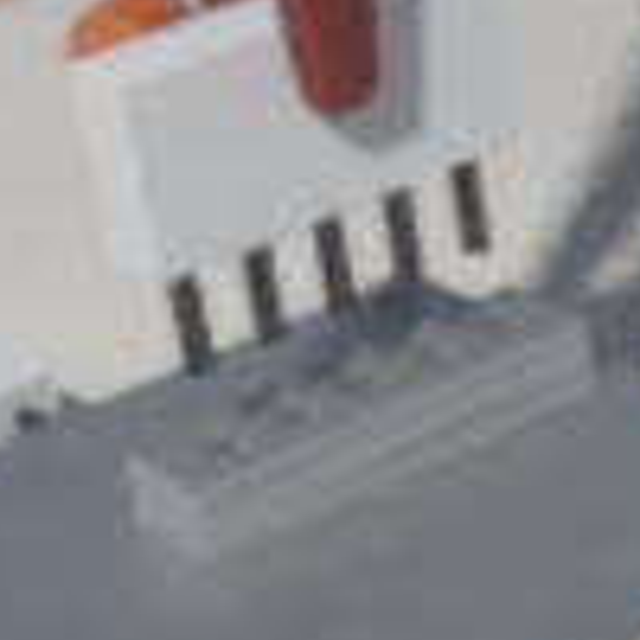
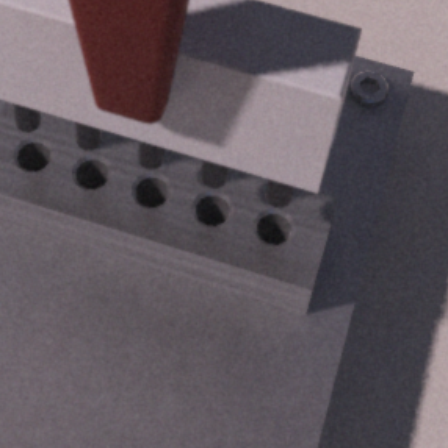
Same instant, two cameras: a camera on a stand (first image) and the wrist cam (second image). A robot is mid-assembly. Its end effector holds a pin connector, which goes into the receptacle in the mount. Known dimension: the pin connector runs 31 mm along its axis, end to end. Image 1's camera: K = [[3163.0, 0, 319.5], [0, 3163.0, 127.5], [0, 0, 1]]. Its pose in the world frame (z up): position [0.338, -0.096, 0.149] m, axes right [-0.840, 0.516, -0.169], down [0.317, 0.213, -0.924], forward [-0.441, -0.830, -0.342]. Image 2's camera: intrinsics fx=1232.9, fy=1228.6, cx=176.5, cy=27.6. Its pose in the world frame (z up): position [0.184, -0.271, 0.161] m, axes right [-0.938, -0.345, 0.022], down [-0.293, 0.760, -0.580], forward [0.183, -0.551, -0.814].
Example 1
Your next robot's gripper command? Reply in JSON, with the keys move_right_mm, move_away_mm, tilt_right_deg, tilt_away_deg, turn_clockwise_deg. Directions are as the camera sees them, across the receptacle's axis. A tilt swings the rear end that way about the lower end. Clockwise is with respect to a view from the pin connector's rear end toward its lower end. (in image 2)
{"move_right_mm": 0.1, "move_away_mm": -0.2, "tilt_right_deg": 0, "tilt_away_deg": 0, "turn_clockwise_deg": 0}
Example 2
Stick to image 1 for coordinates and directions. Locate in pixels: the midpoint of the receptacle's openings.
x=358, y=382
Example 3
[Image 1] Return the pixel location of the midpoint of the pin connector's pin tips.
x=342, y=308
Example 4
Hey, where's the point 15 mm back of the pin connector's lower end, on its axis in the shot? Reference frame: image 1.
x=315, y=162
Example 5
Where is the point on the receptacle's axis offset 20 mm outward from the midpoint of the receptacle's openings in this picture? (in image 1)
x=323, y=190
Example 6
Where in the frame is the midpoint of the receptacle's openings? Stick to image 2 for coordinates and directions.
x=152, y=190
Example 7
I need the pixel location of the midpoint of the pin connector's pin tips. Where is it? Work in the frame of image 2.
x=151, y=158
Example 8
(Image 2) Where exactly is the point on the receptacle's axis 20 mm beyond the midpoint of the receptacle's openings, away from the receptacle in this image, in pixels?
x=153, y=107
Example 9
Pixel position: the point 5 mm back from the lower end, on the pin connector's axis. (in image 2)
x=151, y=137
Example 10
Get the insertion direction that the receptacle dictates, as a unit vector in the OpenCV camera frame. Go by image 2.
[-0.02, 0.58, 0.81]
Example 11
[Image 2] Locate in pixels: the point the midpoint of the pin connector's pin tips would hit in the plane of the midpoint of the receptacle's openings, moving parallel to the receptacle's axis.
x=150, y=189
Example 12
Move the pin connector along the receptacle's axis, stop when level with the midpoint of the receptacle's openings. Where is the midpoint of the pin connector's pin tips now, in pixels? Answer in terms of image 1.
x=355, y=383
